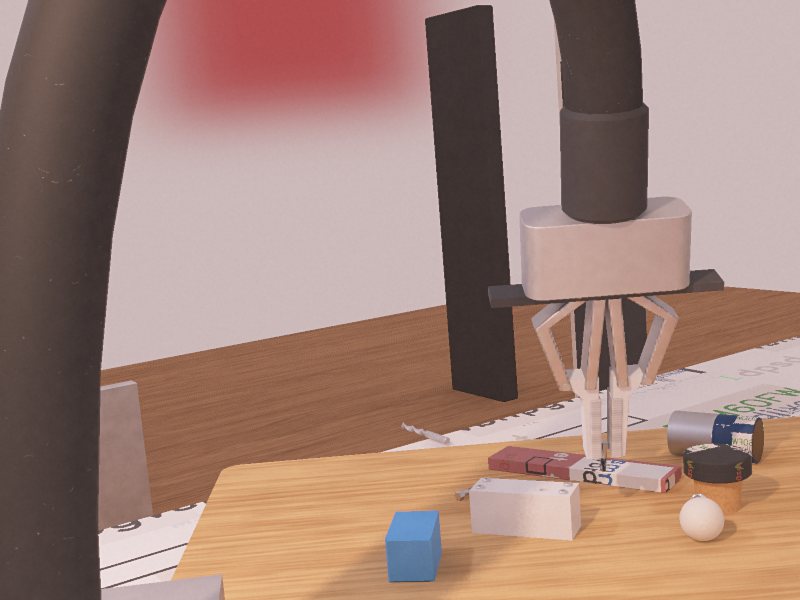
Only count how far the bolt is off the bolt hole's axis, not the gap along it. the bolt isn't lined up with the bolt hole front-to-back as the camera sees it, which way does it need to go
forward, toward the camera
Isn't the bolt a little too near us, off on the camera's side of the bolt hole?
No
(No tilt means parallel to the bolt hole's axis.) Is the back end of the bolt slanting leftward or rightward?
It slants rightward.
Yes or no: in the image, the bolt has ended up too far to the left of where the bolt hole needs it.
No
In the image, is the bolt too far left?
No
